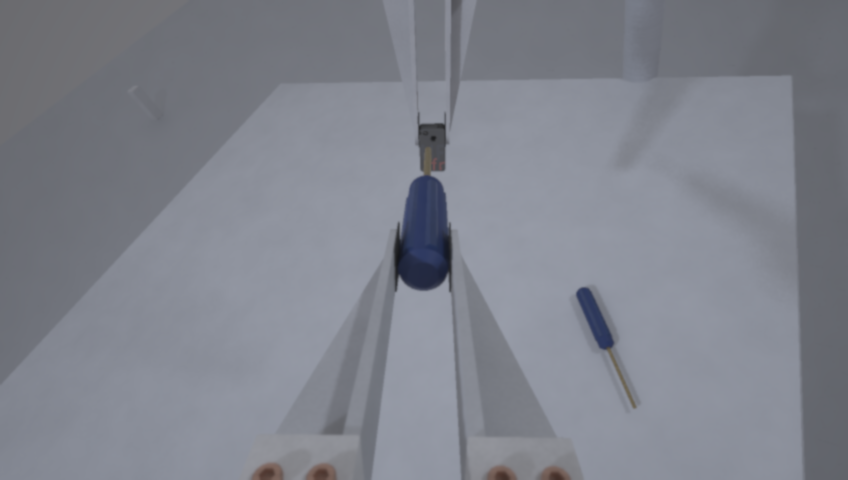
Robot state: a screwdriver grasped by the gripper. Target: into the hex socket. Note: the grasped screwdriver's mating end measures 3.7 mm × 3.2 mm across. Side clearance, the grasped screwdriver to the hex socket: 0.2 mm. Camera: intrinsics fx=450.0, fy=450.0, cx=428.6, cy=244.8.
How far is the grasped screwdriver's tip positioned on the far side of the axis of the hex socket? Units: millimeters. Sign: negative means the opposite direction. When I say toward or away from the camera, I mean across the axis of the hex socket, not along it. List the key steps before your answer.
Tip at x=428, y=149, hex socket at x=433, y=138
Gap along the axis ≈ 29.8 mm
Pushed straight in, it lands at x=428, y=135
Its miss has a component of 3.2 px toward the camera
Scale that way ≈ 1.59 px/mm
Offset = 3.2 / 1.59 = 2.0 mm
=> -2.0
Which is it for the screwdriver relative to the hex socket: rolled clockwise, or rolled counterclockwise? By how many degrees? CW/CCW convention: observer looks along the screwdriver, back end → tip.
Hard to tell from this view: probably between 10° clockwise and 30° counterclockwise. A closer look or another angle would help.
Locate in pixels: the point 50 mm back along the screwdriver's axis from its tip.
x=426, y=180
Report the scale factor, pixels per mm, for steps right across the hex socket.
1.6
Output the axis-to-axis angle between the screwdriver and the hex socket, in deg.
0°
